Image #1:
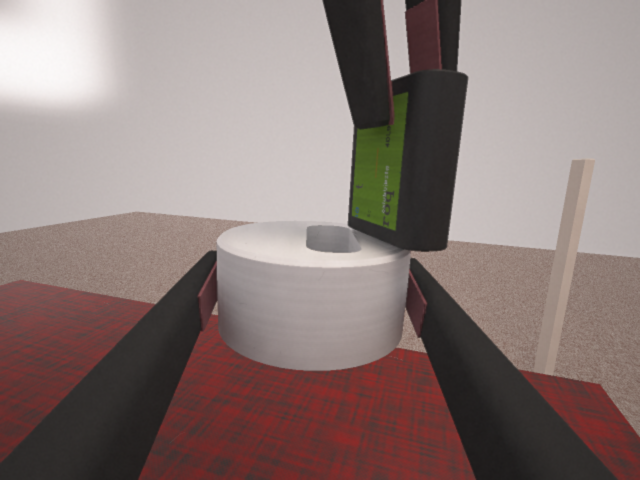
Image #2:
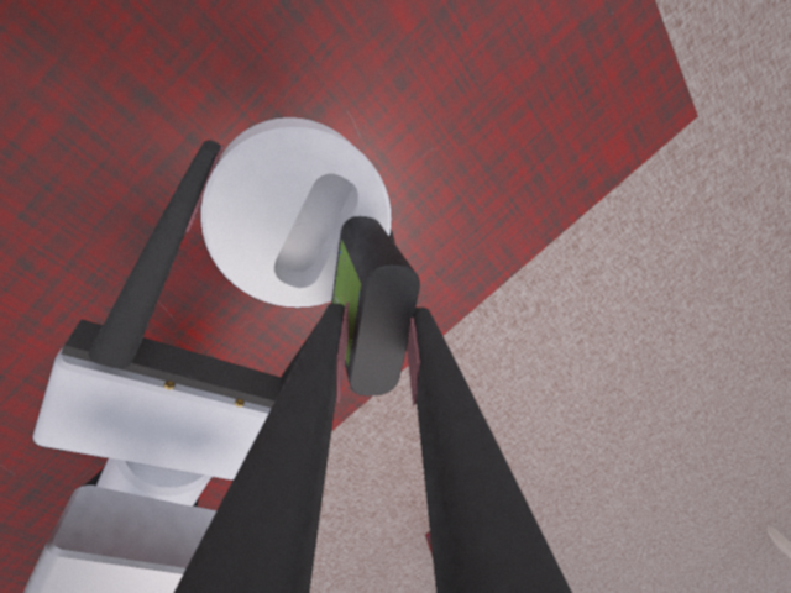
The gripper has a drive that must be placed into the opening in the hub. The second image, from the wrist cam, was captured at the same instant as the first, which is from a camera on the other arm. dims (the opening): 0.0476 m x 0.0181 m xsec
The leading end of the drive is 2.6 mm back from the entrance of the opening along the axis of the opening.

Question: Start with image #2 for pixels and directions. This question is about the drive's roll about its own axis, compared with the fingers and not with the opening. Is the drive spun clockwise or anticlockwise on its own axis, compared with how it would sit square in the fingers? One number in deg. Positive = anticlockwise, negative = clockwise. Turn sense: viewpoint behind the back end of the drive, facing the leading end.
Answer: -7

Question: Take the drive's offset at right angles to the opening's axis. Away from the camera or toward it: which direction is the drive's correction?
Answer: Toward the camera.

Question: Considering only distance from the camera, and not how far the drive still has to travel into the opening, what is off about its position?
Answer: It is too far from the camera

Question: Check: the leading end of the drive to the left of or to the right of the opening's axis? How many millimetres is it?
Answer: 9 mm right

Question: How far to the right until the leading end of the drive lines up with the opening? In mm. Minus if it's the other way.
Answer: -9

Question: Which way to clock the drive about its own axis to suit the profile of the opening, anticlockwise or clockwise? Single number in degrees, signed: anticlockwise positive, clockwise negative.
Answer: -20

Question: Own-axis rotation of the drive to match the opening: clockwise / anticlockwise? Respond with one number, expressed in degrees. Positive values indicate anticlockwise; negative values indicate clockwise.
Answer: -20
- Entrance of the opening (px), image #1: [330, 236]
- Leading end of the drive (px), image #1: [391, 235]
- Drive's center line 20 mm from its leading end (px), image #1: [396, 178]
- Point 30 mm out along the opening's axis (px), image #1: [335, 153]
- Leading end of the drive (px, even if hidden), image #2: [355, 271]
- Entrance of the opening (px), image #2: [315, 233]
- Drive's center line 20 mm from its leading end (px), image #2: [365, 293]
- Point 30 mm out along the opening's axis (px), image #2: [324, 263]
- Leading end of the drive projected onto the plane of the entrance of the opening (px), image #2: [354, 269]
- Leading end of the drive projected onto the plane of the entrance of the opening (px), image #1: [390, 242]
